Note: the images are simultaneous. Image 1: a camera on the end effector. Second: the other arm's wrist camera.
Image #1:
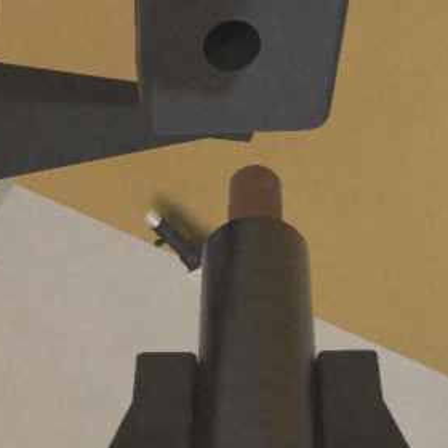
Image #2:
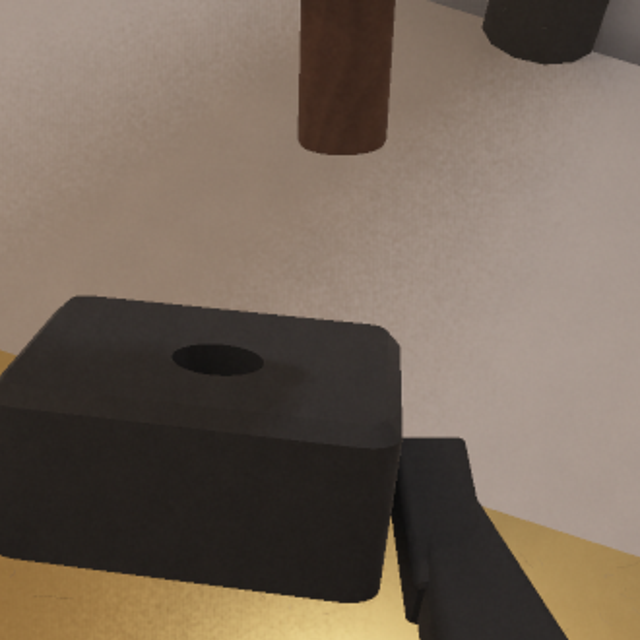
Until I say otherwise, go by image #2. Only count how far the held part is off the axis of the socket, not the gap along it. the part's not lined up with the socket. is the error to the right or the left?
to the right

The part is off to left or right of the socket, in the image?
Right

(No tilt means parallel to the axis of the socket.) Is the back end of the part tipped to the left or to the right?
left

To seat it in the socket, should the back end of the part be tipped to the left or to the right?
right

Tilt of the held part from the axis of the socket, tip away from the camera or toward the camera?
Away

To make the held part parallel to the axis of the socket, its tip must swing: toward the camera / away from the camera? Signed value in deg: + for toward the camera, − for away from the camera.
8
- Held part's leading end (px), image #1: (255, 185)
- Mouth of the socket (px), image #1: (232, 46)
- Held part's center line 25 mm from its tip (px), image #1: (256, 280)
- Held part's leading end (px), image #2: (341, 142)
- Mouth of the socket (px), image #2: (217, 359)
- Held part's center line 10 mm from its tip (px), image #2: (345, 46)
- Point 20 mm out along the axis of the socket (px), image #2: (231, 187)
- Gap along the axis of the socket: 25.5 mm
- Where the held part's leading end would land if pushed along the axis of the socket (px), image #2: (316, 365)
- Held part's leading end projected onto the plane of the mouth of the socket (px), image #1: (236, 97)

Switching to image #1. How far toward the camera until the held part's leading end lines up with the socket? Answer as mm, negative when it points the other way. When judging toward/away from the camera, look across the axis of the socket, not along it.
11.4

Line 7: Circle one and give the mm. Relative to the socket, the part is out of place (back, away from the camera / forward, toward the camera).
Back, away from the camera, 11.4 mm
